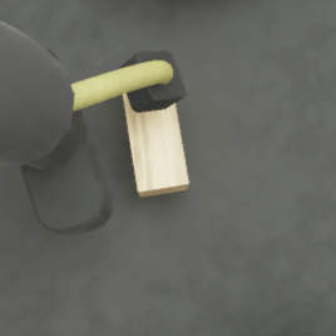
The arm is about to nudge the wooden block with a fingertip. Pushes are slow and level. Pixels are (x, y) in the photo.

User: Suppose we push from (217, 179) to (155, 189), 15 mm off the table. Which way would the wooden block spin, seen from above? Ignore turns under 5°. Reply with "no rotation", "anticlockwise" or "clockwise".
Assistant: clockwise
